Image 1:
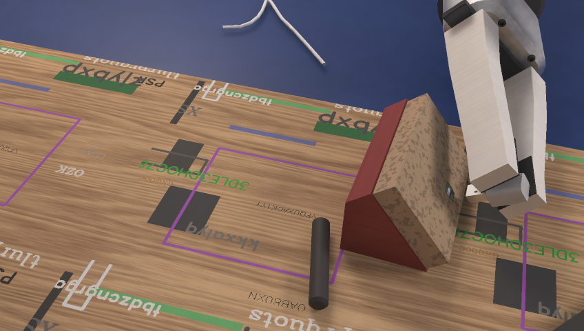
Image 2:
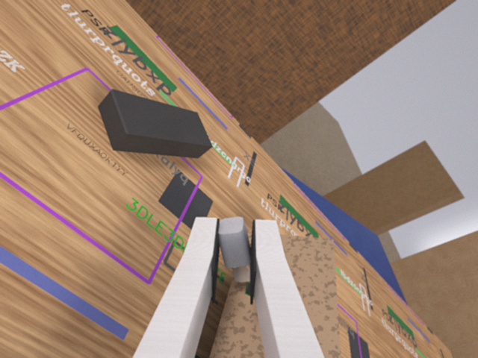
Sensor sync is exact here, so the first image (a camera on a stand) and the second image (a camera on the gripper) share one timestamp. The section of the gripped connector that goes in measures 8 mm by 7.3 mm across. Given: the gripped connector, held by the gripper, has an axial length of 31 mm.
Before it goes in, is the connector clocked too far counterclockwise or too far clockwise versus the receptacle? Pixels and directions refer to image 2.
counterclockwise
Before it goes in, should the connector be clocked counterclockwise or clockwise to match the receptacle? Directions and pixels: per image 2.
clockwise
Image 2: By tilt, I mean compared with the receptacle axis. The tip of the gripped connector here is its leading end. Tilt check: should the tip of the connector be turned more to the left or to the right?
left
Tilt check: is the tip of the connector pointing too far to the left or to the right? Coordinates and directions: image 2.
right
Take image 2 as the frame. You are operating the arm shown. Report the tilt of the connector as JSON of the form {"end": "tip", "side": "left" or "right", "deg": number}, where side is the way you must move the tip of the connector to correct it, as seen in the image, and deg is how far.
{"end": "tip", "side": "left", "deg": 6.6}
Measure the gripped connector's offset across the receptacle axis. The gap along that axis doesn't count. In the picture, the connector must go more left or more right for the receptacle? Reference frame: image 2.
More right
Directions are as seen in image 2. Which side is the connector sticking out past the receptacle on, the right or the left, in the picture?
left
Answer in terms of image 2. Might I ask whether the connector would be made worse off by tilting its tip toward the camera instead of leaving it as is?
Yes
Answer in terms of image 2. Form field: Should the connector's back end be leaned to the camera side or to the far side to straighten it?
The back end should be leaned 6.1° to the camera side.
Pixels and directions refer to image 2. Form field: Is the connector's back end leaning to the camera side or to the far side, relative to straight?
The back end leans 6.1° to the far side.
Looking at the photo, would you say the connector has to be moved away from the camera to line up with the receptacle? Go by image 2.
No
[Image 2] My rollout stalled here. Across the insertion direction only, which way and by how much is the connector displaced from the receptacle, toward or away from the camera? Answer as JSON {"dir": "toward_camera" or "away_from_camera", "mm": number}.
{"dir": "away_from_camera", "mm": 1.3}
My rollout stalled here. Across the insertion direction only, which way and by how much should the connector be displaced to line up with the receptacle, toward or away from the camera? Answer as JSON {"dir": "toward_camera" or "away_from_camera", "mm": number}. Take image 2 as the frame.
{"dir": "toward_camera", "mm": 1.3}
